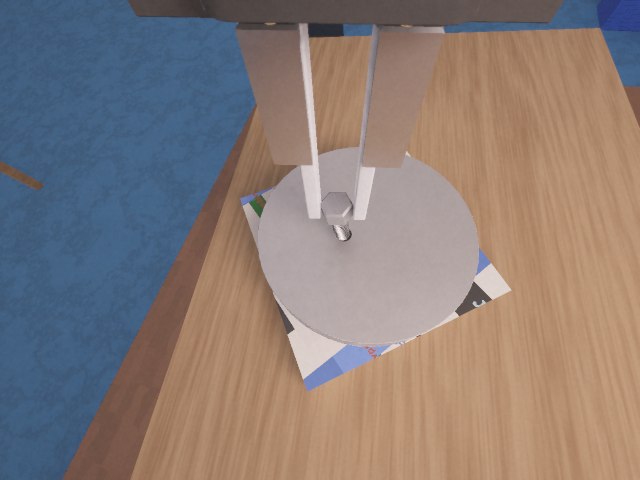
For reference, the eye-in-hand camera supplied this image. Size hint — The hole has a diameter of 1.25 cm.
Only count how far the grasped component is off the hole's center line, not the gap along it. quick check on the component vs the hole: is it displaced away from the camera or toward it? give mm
toward the camera, 1.7 mm
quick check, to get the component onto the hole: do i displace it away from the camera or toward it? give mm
away from the camera, 1.7 mm
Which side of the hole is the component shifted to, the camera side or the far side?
The camera side, 1.7 mm.
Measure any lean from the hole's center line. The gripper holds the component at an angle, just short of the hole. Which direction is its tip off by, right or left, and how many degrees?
Right, 7 degrees
